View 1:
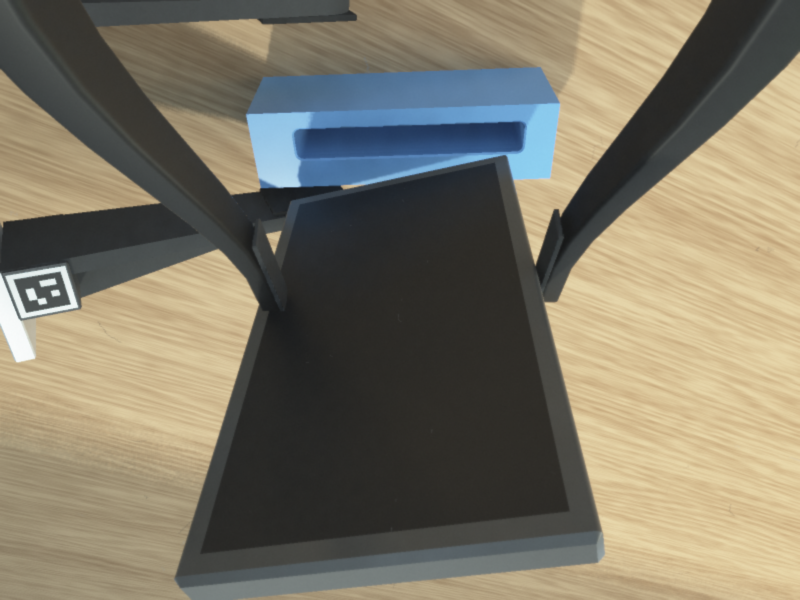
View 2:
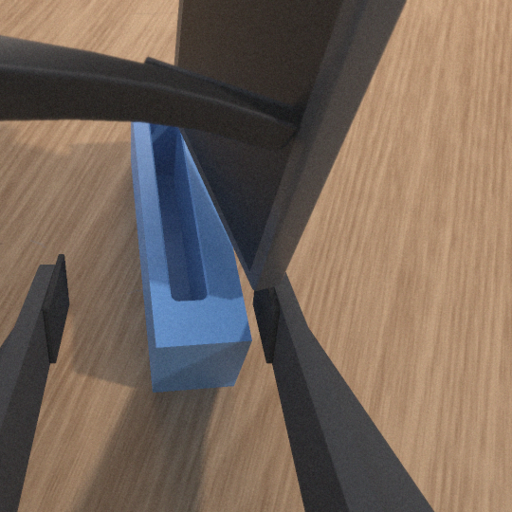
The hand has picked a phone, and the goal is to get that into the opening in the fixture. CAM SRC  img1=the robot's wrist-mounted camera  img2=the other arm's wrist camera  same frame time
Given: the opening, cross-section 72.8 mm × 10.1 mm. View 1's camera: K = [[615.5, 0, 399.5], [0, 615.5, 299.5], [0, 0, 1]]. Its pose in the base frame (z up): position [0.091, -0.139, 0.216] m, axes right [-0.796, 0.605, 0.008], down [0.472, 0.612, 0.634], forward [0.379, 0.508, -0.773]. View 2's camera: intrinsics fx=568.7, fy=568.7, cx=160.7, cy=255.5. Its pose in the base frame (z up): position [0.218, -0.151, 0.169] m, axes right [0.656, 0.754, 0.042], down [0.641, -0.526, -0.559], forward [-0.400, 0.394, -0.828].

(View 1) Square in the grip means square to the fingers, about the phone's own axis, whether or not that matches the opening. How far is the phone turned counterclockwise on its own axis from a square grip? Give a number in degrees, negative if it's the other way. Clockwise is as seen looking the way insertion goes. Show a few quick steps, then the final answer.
Across its leading end, its midline runs from (297, 209) to (504, 165)
Square in the fingers, that would run from (292, 189) to (505, 185)
So it's rolled about 12° counterclockwise
Final answer: 12
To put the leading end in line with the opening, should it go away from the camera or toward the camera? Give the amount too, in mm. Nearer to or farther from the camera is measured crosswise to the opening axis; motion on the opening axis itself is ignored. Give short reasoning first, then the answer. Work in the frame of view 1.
View 1: leading end at (398, 187), opening at (409, 141)
View 2: leading end at (219, 190), opening at (175, 197)
Let g be the gap along the axis, d the offset away from view 1's camera, and s the offset to the right in view 1
s ≈ -4.0 mm
In view 1 it looks 14.3 mm out along the axis: 0.42 g + 0.91 d + 0.02 s = 14.3
In view 2 it looks 3.5 mm out along the axis: 0.64 g + 0.14 d + 0.75 s = 3.5
Solving: g = 7.5 mm, d = 12.4 mm
Final answer: toward, 12.4 mm
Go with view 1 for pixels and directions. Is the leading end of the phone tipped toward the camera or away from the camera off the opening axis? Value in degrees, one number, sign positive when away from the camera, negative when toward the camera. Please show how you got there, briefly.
If it were straight, the phone would be seen about 29° from end-on
It's seen about 29° from end-on
Its rear end leans 29 - 29 = 0°
Final answer: 0
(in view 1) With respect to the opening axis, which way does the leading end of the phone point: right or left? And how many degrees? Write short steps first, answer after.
Leading end at (398, 187)
50 mm back along its center line: (393, 283)
If it were straight, that would be at (399, 283)
The difference has a component of 5.4 px left
At about 3.87 px/mm, that's 5.4 / 3.87 = 1.4 mm
Its rear end leans asin(1.4 / 50) = 2° that way, so its leading end points right
Final answer: right, 2°
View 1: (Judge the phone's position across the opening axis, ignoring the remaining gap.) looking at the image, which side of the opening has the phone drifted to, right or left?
left
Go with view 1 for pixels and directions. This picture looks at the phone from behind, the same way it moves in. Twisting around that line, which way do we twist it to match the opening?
Clockwise.
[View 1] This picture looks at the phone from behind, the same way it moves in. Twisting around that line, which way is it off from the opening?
Counterclockwise.
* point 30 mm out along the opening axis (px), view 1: (411, 187)
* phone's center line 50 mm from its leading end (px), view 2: (249, 48)
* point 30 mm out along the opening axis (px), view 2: (182, 125)
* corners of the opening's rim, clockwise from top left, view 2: (149, 117), (178, 116), (208, 298), (171, 300)
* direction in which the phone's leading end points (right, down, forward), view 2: [-0.04, 0.54, 0.84]
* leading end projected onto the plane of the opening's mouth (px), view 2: (216, 205)
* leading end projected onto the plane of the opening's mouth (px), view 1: (398, 176)
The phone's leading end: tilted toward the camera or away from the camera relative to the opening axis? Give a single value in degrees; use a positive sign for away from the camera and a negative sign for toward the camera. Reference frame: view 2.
2
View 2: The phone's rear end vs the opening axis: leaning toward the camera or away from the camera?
toward
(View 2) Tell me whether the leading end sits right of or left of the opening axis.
right
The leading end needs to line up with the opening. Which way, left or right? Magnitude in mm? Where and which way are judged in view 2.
left, 13.0 mm
